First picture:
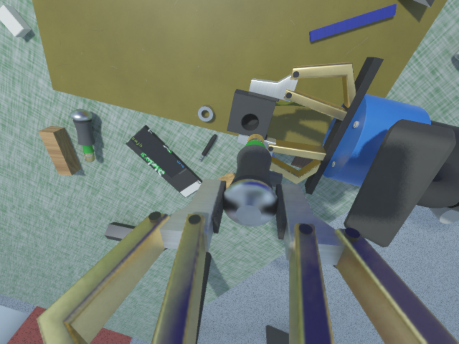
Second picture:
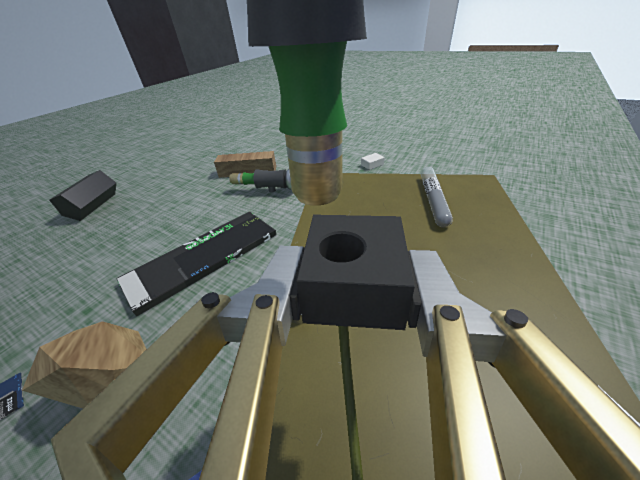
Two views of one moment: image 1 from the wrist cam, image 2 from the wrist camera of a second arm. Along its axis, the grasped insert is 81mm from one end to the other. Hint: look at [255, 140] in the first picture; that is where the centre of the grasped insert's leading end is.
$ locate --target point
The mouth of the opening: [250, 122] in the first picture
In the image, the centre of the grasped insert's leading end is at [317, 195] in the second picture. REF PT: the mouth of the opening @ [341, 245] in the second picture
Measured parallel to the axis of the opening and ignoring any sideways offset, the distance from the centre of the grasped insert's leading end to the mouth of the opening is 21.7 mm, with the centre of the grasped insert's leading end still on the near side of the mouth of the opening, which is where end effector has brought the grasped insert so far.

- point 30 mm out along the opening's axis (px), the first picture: [248, 136]
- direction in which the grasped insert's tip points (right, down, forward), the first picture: [0.15, -0.52, 0.84]
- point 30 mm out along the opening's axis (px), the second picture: [340, 153]
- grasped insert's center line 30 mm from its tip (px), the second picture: [308, 55]
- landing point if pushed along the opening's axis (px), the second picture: [321, 258]
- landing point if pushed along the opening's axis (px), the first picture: [256, 130]

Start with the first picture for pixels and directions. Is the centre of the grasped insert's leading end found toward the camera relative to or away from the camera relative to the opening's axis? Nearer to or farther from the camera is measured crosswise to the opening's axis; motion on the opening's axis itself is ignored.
away

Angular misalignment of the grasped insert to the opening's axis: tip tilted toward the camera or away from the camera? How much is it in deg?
0°

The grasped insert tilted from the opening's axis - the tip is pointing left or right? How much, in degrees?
right, 1°

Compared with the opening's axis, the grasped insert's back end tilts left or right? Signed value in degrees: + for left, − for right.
1

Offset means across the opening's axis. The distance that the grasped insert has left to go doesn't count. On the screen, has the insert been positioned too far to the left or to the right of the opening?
It has been positioned too far to the right.

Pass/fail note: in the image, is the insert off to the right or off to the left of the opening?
Off to the right

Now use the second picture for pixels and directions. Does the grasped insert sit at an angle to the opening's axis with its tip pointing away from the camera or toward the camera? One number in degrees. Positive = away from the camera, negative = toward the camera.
-1

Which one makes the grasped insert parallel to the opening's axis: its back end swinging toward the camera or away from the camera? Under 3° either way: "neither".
neither
